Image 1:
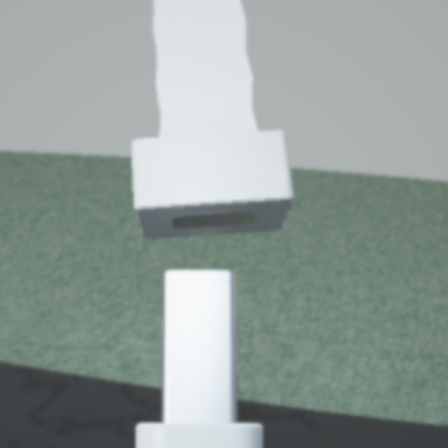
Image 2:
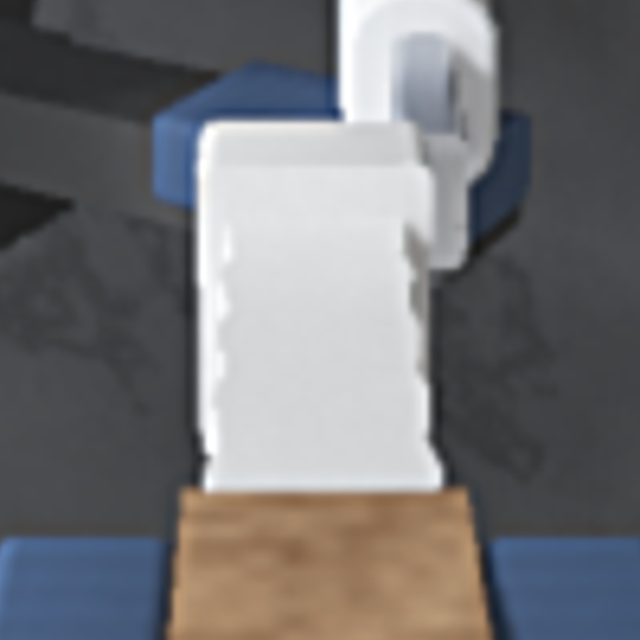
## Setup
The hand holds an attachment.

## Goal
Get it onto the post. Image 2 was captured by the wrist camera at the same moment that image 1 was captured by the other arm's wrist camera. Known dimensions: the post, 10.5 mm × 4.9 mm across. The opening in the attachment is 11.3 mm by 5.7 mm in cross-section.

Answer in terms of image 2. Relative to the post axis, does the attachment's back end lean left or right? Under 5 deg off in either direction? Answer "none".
none

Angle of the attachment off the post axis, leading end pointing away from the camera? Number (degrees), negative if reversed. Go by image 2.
4

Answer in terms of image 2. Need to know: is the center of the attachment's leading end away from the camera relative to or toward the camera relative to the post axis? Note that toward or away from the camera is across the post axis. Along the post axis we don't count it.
Away

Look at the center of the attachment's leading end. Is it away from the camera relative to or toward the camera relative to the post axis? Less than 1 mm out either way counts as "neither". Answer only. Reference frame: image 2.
Away
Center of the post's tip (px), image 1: (199, 275)
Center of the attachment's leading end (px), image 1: (213, 220)
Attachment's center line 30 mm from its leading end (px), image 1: (198, 30)
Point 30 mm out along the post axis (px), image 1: (199, 87)
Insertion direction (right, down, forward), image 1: [0.00, 0.98, -0.21]
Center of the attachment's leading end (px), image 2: (313, 262)
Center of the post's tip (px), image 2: (431, 202)
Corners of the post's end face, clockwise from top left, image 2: (397, 133), (468, 133), (465, 270), (396, 270)
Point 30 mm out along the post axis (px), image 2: (453, 405)
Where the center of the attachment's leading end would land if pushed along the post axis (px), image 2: (313, 228)
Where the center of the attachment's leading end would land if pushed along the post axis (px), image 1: (214, 262)
